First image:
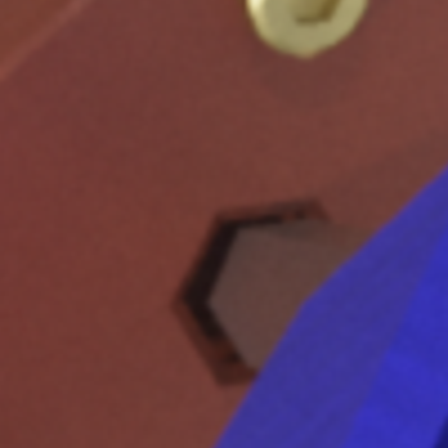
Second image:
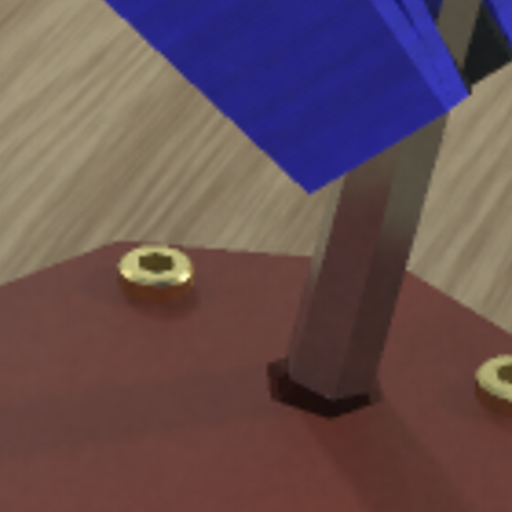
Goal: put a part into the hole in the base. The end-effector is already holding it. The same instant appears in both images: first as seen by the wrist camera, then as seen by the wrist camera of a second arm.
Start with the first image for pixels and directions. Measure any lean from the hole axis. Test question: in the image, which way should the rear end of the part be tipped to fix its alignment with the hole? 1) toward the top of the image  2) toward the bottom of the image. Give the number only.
2
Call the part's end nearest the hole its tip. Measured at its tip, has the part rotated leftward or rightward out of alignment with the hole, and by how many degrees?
Leftward, 4.8°
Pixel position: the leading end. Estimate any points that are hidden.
(275, 291)
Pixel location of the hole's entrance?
(268, 292)
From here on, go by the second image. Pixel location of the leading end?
(328, 374)
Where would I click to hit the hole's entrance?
(324, 382)
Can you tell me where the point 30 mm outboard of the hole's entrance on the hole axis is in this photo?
(351, 33)
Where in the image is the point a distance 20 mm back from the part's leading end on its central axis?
(387, 158)
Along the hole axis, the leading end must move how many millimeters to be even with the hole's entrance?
1 mm
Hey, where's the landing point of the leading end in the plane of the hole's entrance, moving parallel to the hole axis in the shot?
(327, 382)
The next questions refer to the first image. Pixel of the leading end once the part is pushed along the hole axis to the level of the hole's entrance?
(269, 287)
